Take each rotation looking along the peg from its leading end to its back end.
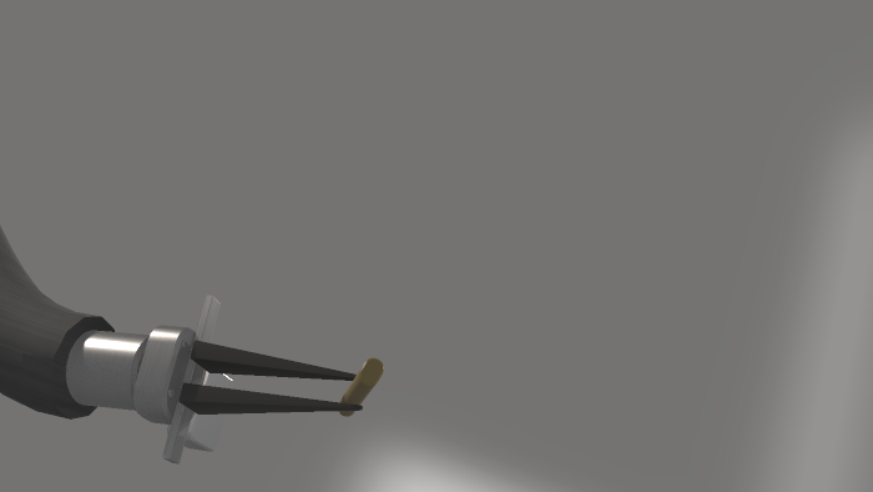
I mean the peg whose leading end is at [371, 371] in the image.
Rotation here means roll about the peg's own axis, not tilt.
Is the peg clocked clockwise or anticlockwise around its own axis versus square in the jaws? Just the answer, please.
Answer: clockwise
